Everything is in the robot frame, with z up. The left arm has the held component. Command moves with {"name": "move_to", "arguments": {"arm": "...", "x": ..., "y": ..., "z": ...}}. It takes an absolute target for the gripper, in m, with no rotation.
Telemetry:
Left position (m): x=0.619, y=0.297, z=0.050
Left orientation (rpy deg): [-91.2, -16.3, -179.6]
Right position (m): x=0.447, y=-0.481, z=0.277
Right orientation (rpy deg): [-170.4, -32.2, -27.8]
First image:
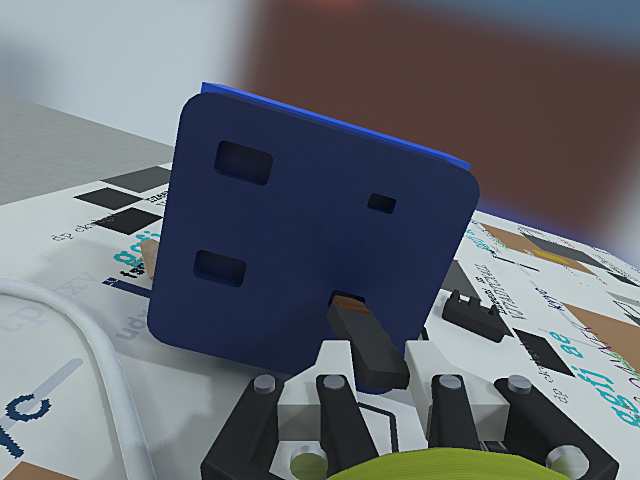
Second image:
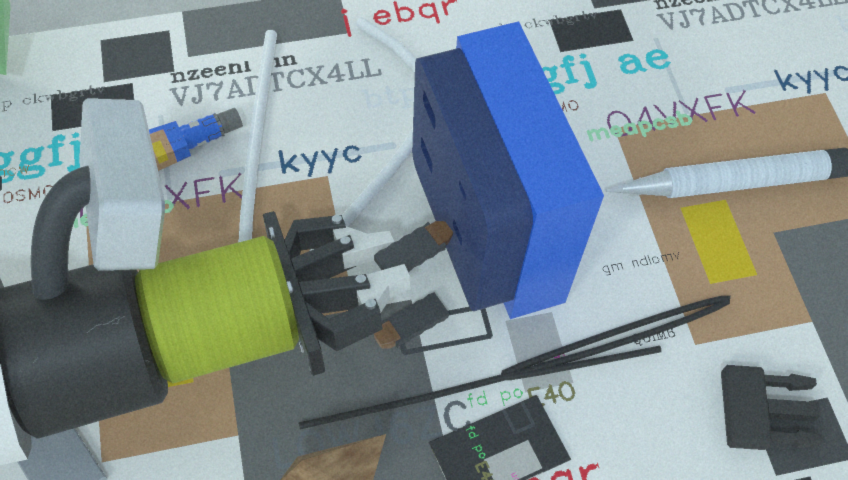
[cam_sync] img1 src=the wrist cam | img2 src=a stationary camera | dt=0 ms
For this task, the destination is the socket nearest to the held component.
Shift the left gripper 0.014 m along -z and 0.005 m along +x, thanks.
{"name": "move_to", "arguments": {"arm": "left", "x": 0.624, "y": 0.297, "z": 0.036}}
